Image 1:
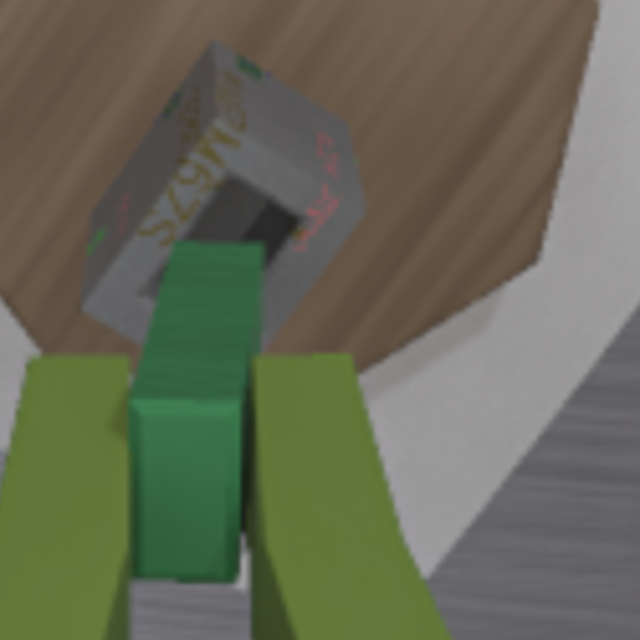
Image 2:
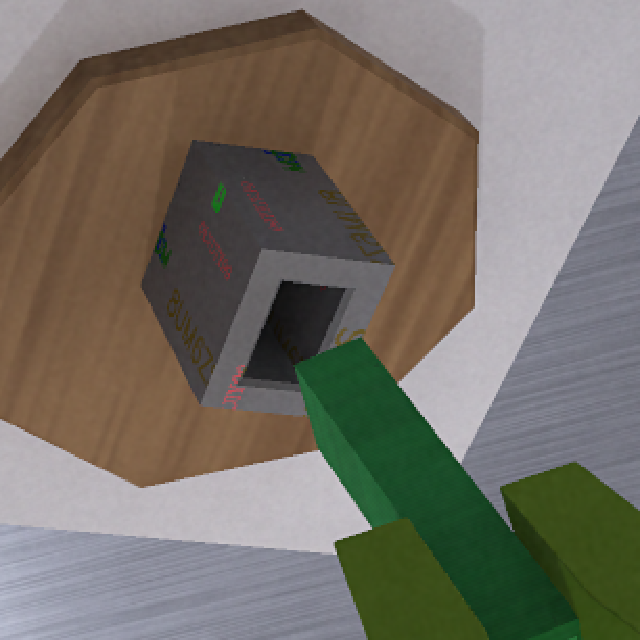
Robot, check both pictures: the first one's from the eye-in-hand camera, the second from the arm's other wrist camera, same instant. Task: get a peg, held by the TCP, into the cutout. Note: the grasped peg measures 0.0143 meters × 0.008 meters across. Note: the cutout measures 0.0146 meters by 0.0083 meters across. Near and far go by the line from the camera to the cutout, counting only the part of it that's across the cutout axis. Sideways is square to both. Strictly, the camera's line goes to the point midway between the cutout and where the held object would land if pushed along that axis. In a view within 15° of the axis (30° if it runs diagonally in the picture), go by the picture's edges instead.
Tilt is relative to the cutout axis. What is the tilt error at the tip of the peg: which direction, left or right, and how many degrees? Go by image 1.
Right, 4°
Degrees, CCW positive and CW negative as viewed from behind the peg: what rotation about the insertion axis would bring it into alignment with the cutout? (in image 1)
-33°
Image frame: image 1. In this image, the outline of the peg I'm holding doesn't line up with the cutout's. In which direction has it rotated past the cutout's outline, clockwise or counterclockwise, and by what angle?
Counterclockwise, 33°.
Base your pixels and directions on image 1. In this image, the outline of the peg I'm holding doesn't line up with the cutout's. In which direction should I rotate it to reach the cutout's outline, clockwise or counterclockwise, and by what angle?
Clockwise, 33°.
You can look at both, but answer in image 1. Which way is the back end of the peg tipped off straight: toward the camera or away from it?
The back end is tipped toward the camera.
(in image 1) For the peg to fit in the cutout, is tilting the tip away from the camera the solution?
No
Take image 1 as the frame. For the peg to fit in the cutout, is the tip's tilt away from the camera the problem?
Yes
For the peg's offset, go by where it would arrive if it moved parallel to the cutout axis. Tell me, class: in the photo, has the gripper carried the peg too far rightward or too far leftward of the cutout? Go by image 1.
It has carried it too far leftward.
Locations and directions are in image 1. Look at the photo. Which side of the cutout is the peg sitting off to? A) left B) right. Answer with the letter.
A
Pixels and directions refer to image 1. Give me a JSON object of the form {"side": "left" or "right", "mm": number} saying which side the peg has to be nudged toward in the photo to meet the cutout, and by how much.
{"side": "right", "mm": 0.7}
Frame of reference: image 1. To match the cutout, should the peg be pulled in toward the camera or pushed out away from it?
Pulled in
